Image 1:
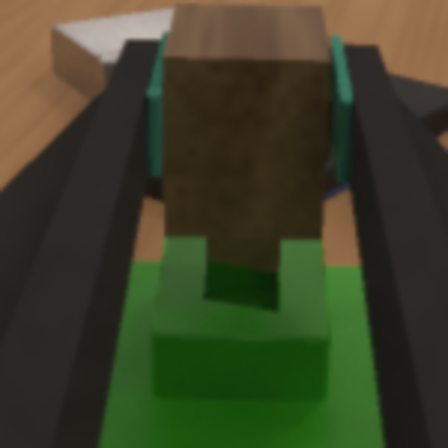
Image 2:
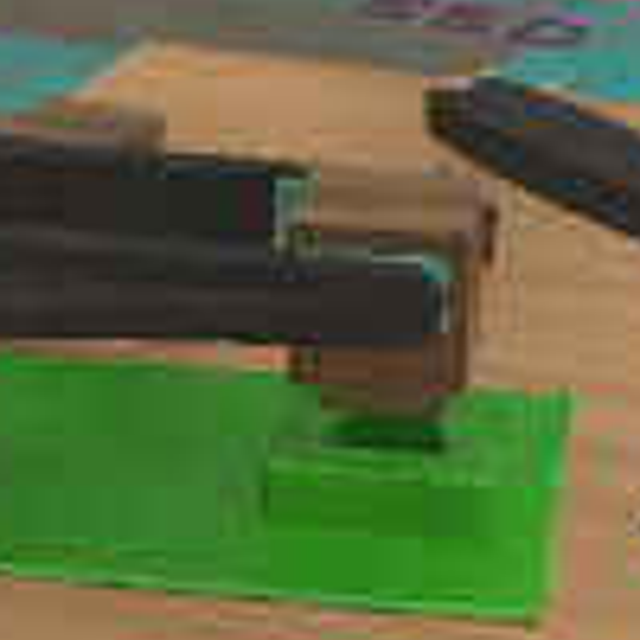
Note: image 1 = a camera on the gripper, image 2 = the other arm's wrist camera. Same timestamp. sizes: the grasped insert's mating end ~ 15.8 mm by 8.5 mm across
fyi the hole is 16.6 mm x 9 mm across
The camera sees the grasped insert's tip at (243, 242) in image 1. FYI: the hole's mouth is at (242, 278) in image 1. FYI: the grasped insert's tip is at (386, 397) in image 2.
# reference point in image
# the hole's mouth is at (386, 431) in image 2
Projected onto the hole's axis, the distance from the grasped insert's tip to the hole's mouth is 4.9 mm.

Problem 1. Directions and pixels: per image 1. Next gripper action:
It's lined up and straight, so guide it straight in.
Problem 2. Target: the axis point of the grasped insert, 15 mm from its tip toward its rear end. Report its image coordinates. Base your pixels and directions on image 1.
(245, 124)
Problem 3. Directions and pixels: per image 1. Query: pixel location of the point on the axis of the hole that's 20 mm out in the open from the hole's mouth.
(245, 123)
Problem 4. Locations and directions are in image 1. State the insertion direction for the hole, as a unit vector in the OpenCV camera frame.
[-0.02, 0.93, 0.37]
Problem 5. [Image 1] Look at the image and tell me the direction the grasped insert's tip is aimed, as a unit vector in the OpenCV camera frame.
[-0.02, 0.93, 0.37]
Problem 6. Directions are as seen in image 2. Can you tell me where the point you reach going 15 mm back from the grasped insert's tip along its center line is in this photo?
(387, 286)
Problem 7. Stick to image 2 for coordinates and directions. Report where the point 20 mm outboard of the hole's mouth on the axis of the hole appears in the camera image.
(387, 285)
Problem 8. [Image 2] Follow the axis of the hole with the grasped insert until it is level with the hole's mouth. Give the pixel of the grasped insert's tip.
(386, 431)
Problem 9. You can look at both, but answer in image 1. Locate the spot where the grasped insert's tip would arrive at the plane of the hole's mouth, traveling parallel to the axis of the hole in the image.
(242, 278)
